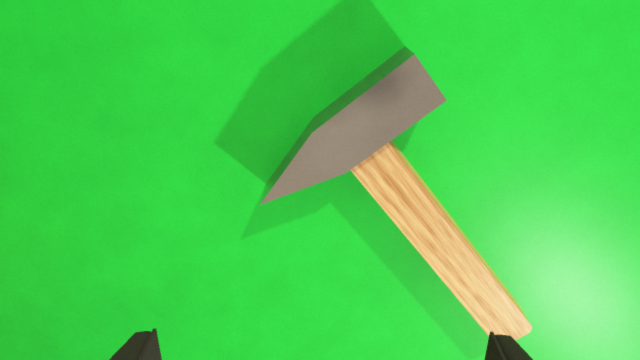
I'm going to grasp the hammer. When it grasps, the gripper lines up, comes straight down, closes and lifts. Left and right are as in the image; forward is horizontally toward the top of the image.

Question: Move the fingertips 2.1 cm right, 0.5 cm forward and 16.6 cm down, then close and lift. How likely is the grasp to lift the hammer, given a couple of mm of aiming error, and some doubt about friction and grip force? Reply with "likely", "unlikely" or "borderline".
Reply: borderline
